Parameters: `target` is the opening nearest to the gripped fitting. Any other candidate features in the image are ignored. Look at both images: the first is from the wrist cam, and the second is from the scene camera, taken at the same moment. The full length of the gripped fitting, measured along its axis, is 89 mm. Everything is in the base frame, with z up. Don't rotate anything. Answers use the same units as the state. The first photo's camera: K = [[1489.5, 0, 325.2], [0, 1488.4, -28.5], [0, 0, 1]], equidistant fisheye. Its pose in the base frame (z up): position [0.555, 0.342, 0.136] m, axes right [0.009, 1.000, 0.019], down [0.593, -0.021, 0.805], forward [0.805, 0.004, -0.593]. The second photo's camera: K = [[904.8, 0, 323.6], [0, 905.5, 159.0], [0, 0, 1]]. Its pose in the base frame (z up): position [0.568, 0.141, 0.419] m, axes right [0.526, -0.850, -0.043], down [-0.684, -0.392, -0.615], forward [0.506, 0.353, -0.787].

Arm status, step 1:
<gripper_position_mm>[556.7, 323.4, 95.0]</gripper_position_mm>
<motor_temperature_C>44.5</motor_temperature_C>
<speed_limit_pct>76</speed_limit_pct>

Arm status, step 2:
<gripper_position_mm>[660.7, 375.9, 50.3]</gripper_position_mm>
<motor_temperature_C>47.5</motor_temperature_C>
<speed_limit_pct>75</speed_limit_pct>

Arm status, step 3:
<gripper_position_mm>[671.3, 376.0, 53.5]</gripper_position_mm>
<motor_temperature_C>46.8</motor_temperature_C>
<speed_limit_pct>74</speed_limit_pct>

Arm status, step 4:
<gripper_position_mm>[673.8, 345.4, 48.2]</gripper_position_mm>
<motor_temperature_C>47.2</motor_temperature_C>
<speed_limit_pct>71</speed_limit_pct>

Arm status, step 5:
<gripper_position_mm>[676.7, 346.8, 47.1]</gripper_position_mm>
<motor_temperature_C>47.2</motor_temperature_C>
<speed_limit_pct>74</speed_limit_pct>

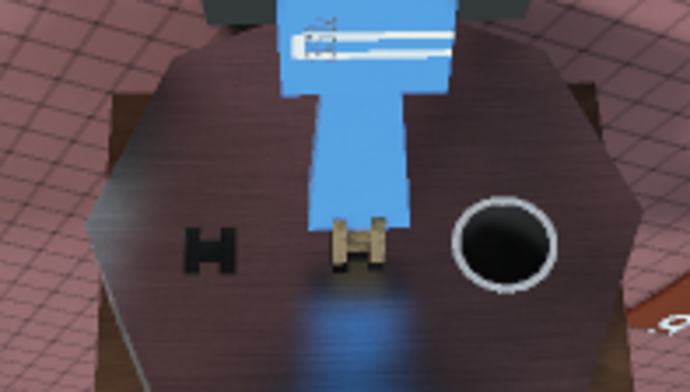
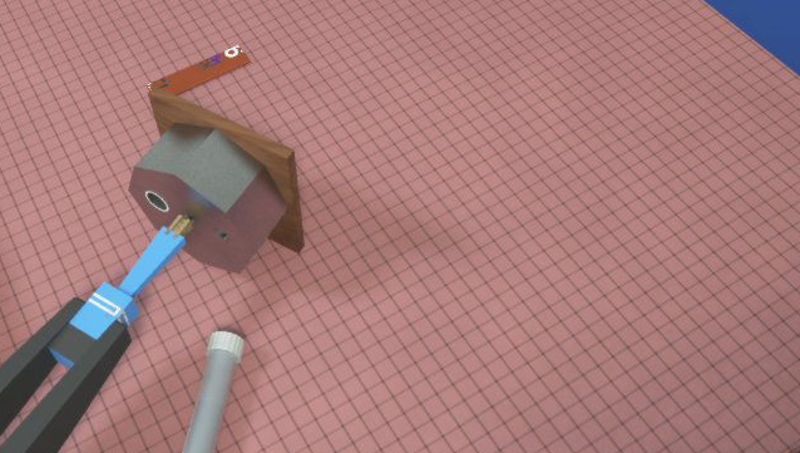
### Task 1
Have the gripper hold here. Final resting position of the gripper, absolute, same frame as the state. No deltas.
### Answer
[676.7, 346.8, 47.1]

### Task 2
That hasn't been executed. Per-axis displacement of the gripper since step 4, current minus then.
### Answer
[2.9, 1.4, -1.1]
